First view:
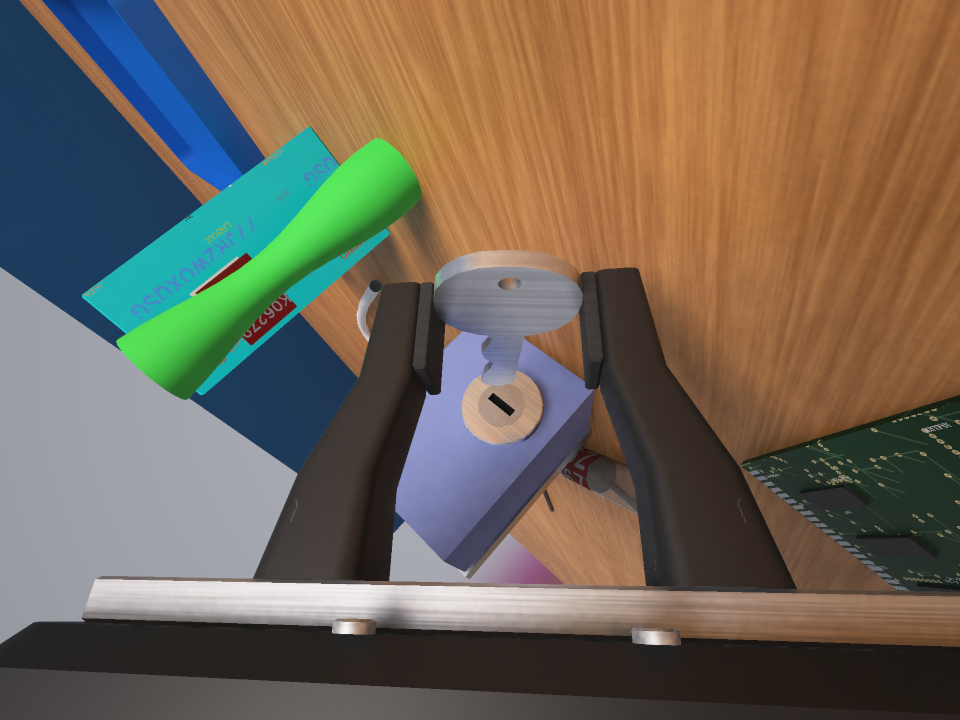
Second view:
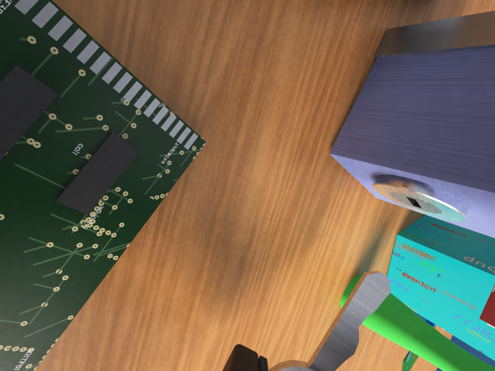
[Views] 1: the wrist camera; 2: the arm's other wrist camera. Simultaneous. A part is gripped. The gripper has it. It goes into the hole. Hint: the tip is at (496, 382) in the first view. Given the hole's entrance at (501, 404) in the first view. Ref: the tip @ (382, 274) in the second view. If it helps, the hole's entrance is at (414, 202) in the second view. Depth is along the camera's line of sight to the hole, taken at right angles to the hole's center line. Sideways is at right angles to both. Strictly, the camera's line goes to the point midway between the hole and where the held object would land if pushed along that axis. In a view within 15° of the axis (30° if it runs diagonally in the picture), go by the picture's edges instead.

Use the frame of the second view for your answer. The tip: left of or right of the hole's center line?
right

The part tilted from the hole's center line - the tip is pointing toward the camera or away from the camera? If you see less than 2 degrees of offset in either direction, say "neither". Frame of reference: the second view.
away

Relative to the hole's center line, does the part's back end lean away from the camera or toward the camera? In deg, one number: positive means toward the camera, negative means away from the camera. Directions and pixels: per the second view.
10

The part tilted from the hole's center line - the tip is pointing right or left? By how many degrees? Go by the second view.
4 degrees right

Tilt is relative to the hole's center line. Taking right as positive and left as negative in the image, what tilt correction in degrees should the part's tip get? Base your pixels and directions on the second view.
-4°

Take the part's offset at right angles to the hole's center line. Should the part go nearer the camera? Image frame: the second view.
No

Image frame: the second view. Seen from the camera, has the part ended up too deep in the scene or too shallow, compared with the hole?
Too shallow

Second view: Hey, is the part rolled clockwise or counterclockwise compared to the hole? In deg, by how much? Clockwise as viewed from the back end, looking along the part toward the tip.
42 degrees counterclockwise

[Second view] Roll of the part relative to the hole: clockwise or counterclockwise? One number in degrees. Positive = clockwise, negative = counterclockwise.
-42
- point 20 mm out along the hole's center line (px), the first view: (494, 377)
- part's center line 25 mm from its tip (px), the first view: (500, 345)
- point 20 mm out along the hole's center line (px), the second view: (385, 259)
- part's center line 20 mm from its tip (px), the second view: (347, 332)
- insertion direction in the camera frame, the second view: [0.45, -0.89, 0.01]
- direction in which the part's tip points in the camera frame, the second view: [0.58, -0.81, 0.12]
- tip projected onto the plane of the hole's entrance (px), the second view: (418, 201)
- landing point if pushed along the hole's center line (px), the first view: (504, 414)
